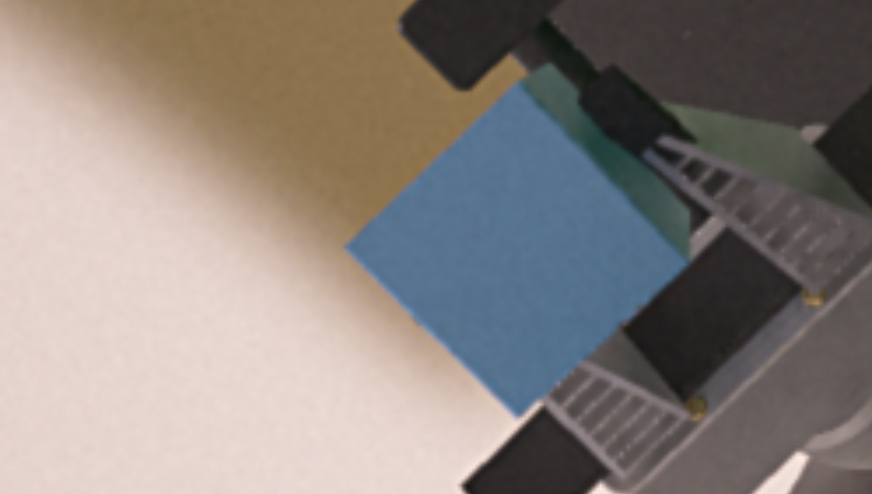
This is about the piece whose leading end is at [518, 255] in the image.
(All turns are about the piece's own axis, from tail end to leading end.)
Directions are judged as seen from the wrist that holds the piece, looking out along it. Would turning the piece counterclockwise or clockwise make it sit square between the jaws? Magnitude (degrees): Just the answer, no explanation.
clockwise, 2°
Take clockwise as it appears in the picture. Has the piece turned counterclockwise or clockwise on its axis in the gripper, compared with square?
clockwise
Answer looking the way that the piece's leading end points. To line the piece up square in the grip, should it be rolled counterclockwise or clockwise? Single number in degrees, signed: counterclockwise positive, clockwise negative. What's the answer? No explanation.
-2
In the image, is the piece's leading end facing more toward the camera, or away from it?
toward
